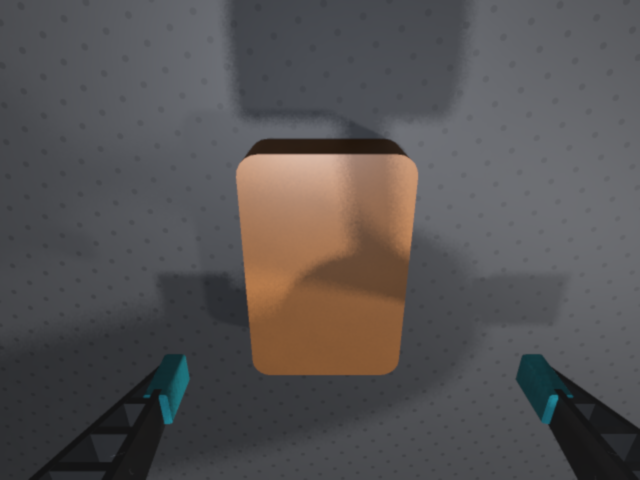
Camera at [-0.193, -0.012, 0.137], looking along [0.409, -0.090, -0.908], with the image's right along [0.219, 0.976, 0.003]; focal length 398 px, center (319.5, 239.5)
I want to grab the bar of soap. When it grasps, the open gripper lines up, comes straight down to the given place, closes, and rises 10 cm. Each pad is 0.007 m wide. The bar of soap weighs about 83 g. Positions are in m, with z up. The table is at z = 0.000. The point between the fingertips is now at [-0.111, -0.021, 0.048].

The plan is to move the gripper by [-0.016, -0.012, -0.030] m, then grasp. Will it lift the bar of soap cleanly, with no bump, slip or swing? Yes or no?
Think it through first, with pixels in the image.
Open fingertips: [163, 276] and [440, 276]
Their height above the table: 0.018 m
Way in: clear.
The fingers overlap it by 0.006 m from their tips.
Width at the pads: 0.053 m
Once gripped, the pads press on it head-on.
Weight: about 83 g
Center of mass: [325, 262], 0.003 m horizontally from the middle of where it's gripped
The pads can hold that.
Answer: Yes
